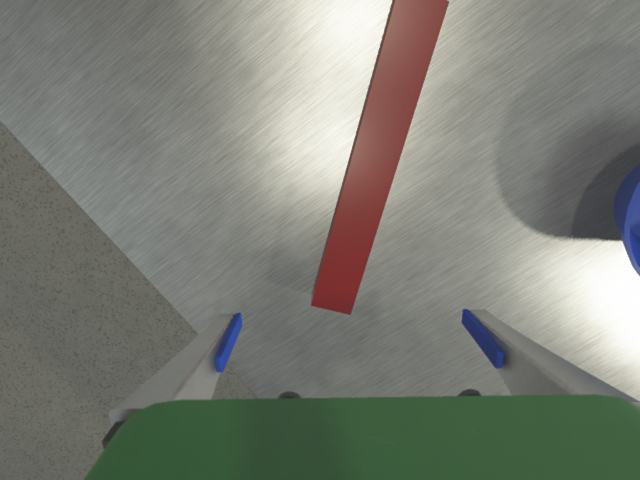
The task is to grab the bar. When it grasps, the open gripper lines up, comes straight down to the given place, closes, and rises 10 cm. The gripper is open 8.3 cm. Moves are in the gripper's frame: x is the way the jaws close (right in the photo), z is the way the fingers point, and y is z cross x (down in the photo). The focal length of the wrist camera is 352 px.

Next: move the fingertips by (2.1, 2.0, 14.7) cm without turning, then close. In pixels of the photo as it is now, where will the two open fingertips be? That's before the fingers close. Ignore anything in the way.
(310, 248) and (415, 246)

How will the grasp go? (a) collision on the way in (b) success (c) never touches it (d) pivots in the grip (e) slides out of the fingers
b

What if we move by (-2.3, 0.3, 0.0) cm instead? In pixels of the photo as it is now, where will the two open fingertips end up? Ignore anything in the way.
(182, 326) and (399, 323)

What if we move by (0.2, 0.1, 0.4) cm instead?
(248, 316) and (462, 313)

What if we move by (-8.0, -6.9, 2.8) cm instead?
(45, 134) and (250, 130)

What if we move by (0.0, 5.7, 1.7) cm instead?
(259, 409) and (436, 406)
